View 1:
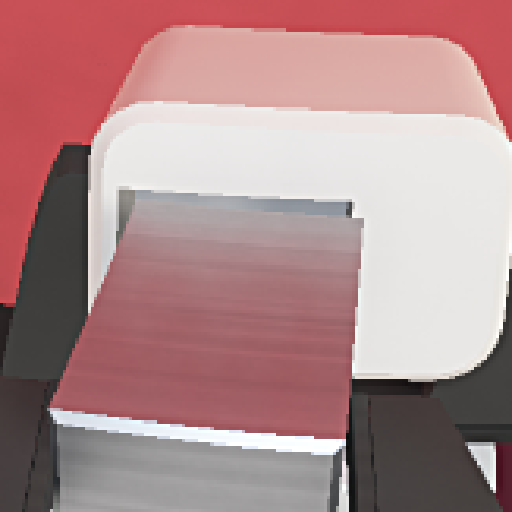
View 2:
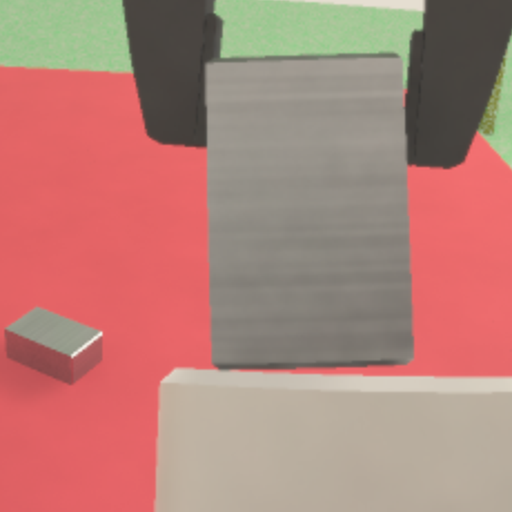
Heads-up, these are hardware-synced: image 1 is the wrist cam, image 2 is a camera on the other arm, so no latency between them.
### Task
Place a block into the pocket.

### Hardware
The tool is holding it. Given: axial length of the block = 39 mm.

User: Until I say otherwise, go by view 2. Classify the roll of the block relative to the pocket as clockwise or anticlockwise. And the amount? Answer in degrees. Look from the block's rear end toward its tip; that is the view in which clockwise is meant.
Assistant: 0 deg

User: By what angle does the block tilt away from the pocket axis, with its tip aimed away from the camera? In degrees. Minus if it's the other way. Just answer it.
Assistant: 8

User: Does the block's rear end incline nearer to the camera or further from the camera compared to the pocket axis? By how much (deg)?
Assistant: 8 deg nearer

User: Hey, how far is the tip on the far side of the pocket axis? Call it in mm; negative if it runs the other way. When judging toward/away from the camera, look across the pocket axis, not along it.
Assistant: 0.8

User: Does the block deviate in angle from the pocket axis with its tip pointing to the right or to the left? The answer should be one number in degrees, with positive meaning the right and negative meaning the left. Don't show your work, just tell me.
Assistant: 4

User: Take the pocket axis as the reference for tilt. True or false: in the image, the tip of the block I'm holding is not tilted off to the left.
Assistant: True
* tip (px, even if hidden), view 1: [248, 267]
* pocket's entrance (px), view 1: [231, 266]
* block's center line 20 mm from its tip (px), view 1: [223, 373]
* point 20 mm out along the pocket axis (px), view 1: [218, 348]
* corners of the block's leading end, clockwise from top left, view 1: [146, 203], [356, 220], [347, 327], [145, 308]
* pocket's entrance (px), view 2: [299, 375]
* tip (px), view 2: [314, 362]
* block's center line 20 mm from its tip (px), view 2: [309, 210]
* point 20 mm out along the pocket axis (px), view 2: [304, 224]
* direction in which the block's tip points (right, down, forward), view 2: [0.03, 0.99, -0.17]
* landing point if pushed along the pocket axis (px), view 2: [313, 376]
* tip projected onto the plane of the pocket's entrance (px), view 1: [248, 260]

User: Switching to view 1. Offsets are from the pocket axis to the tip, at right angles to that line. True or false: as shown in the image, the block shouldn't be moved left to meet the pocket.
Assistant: False

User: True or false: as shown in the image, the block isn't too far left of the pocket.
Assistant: True
